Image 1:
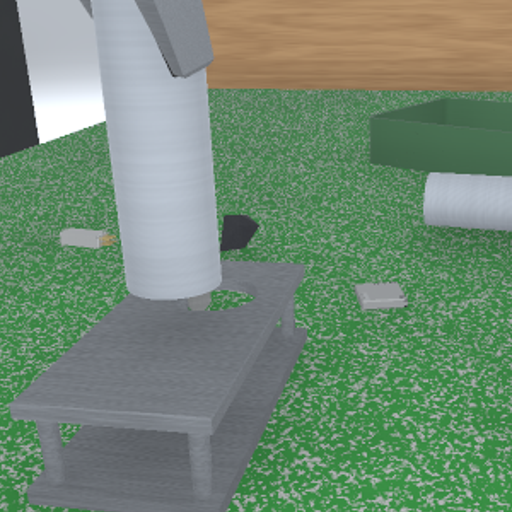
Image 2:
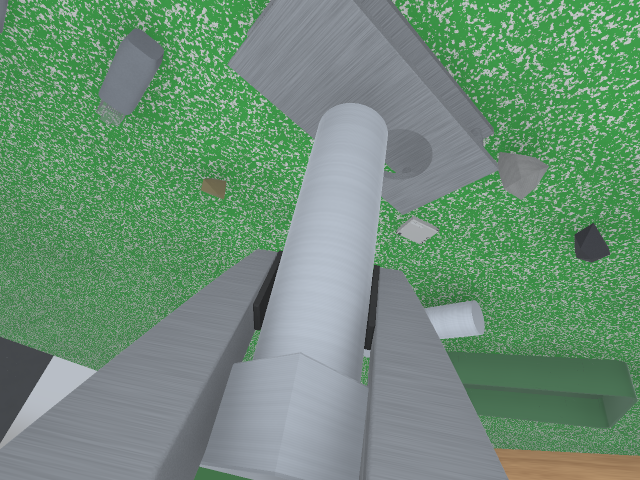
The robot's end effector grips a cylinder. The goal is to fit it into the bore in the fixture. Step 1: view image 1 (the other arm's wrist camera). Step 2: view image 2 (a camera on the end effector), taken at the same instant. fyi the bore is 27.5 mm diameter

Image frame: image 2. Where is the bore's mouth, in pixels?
(398, 156)
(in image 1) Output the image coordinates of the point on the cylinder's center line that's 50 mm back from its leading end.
(155, 93)
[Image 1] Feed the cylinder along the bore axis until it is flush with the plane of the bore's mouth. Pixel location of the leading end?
(179, 329)
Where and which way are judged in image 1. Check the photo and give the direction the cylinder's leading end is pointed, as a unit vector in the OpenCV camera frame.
[0.02, 0.92, 0.39]
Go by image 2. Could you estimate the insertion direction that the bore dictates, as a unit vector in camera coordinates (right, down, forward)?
[0.19, -0.80, 0.58]
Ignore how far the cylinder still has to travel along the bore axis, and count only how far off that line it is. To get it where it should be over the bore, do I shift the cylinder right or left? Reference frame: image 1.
right
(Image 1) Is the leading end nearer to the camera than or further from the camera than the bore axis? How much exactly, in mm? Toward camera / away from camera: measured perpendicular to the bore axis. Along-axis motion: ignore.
Nearer, 25.2 mm
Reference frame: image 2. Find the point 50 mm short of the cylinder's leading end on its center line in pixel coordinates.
(331, 243)
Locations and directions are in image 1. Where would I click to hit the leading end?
(174, 282)
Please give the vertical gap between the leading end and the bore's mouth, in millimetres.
13.9 mm
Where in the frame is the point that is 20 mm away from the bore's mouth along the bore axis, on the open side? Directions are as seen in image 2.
(395, 190)
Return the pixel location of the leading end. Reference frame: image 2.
(352, 133)
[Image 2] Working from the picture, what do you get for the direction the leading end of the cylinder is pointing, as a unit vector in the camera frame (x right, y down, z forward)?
[0.17, -0.80, 0.57]
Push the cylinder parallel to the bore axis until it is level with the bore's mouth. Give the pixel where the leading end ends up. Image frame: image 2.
(357, 111)
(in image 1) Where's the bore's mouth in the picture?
(214, 293)
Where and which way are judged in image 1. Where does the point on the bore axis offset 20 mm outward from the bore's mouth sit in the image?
(209, 231)
